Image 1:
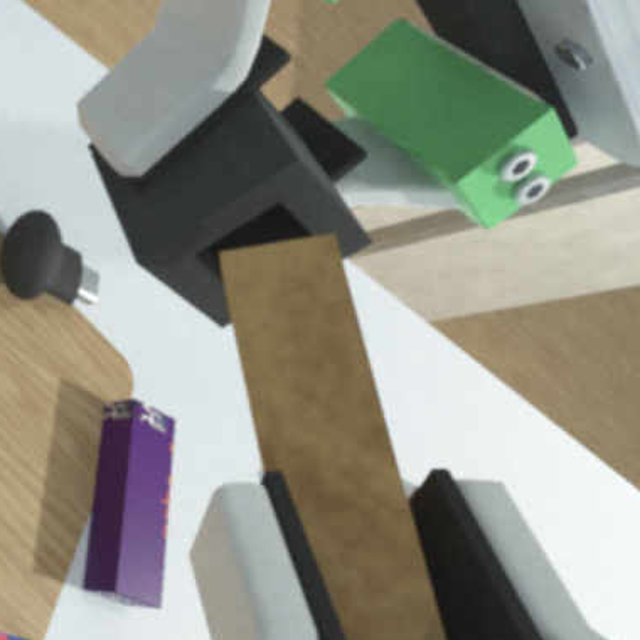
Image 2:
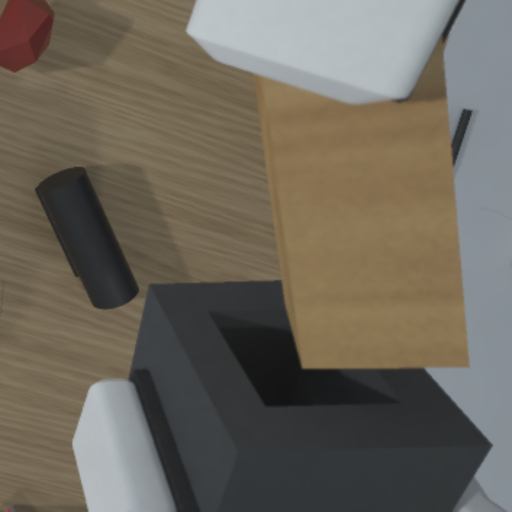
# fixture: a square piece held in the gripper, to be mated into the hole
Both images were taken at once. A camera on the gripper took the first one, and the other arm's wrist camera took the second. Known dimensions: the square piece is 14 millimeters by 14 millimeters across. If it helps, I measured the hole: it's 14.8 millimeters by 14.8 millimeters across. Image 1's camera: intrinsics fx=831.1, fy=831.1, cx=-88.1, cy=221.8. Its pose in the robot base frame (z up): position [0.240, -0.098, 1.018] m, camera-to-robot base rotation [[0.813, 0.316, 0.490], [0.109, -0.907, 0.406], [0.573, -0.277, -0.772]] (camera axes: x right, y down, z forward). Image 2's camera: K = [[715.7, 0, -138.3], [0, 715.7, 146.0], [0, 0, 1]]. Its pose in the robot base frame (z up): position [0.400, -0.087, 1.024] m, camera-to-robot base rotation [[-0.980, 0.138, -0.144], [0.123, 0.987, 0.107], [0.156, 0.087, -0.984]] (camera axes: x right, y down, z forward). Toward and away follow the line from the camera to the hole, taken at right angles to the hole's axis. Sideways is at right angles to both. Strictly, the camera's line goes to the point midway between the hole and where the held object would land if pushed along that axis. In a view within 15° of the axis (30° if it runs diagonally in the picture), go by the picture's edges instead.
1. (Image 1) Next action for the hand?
Tilt the square piece's rear end 14.8° right and 15.8° to the near side, pivoting on its tip. Turn it 21.4° counterclockwise, as seen from its rear end. Shift the square piece 1.7 mm left and 5.0 mm to the far side. Then guide it straight in.
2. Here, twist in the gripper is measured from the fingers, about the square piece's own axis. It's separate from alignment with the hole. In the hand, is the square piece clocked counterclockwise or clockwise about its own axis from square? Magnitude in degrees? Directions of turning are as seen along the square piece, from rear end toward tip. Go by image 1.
19.9° counterclockwise
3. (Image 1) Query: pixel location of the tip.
x=275, y=259
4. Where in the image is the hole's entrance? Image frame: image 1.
x=256, y=253
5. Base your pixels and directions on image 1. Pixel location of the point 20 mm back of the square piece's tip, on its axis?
x=310, y=406
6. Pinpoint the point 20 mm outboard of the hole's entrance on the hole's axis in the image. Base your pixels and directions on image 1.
x=320, y=366
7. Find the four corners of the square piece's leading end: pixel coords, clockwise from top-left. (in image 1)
x=219, y=252, x=335, y=233, x=327, y=266, x=223, y=282
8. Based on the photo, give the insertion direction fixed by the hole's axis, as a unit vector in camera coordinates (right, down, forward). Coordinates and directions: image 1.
[-0.12, -0.71, 0.69]
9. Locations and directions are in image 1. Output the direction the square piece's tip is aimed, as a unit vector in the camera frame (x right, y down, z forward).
[-0.05, -0.92, 0.39]
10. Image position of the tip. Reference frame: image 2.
x=366, y=332
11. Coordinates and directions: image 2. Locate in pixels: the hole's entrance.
x=297, y=353
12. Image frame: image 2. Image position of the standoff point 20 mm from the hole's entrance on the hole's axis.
x=350, y=213
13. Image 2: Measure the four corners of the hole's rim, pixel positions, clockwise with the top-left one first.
x=207, y=311, x=325, y=307, x=403, y=403, x=265, y=407
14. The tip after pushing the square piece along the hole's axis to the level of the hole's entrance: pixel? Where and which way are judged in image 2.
x=350, y=369
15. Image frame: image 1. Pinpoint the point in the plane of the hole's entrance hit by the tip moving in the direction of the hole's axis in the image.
x=257, y=229
